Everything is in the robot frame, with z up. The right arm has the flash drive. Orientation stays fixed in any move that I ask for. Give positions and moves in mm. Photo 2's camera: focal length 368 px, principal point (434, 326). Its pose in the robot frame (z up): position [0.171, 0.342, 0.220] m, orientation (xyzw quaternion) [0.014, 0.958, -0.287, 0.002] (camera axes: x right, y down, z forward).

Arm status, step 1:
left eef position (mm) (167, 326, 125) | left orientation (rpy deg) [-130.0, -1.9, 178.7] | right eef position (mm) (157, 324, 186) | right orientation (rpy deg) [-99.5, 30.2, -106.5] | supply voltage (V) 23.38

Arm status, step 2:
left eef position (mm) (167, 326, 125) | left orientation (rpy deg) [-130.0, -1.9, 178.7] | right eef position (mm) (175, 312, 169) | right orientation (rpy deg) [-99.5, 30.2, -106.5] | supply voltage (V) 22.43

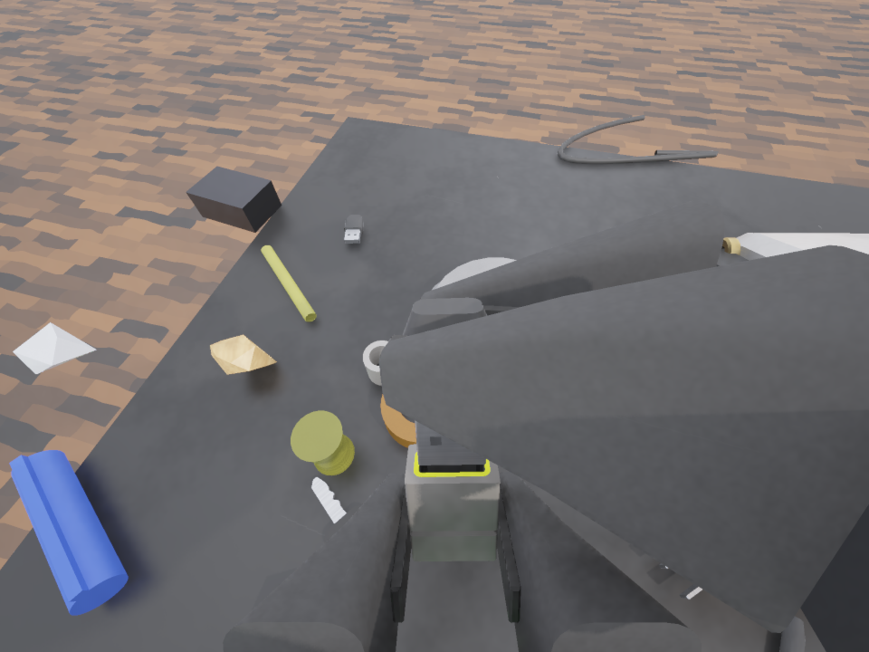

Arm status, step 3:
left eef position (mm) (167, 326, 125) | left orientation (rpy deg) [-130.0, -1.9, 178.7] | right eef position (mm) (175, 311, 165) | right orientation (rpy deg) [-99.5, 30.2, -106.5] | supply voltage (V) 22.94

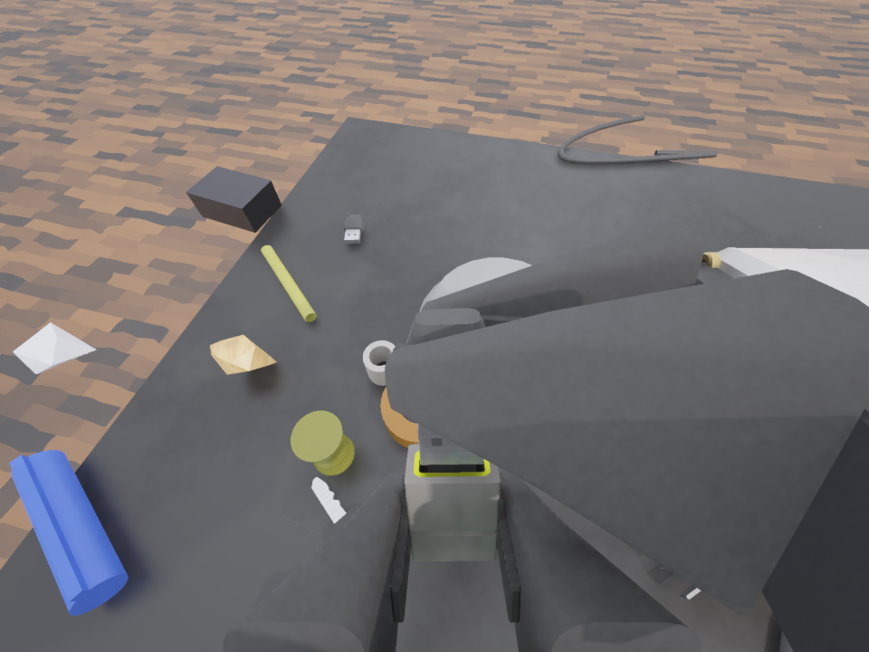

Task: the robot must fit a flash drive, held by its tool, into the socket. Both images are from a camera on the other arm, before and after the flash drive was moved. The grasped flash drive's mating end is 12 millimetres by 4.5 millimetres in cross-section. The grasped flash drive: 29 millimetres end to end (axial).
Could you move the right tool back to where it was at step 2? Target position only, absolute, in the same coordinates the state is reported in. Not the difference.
(175, 312, 169)

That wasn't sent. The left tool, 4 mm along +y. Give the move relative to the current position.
(0, 4, 0)
